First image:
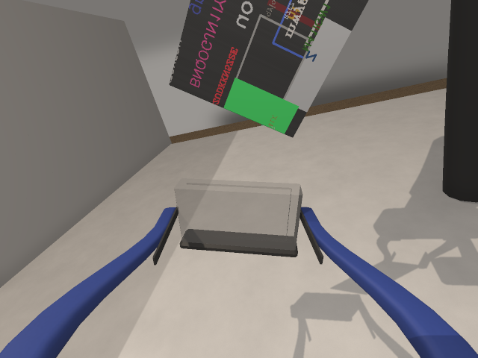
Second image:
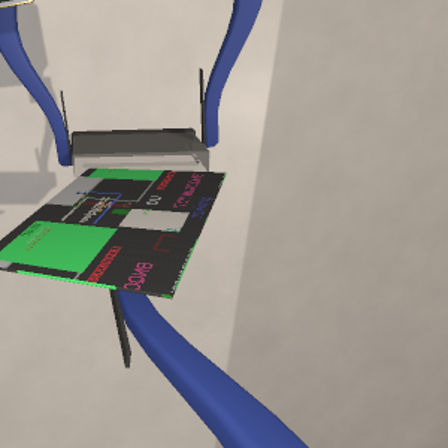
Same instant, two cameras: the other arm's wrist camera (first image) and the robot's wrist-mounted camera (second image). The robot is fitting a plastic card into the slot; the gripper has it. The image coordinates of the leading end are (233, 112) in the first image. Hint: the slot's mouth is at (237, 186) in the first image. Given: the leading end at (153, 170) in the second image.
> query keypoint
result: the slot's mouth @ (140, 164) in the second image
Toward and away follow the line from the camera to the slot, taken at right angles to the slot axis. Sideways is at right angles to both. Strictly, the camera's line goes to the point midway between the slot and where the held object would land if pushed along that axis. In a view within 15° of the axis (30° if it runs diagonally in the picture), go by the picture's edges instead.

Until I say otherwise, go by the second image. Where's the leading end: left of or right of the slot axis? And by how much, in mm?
right, 4 mm
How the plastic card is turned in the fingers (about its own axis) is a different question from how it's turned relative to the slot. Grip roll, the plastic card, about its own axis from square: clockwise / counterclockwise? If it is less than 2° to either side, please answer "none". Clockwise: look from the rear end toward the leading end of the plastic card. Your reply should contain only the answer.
counterclockwise
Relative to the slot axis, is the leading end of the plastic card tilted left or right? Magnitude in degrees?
right, 21°
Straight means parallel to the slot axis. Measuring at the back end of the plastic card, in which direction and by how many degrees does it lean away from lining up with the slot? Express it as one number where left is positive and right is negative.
+21°
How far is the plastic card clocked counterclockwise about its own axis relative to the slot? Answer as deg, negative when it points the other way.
+4
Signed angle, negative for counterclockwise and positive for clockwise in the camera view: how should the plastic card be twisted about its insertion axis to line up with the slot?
4°
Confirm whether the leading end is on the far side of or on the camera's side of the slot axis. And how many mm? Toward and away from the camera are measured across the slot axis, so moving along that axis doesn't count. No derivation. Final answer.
camera's side, 10 mm
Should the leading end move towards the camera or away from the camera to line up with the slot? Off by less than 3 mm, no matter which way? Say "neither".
away
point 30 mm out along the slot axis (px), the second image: (148, 186)
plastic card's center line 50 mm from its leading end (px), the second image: (110, 221)
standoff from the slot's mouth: 40 mm
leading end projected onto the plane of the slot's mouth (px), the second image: (141, 143)
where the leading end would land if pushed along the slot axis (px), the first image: (234, 196)
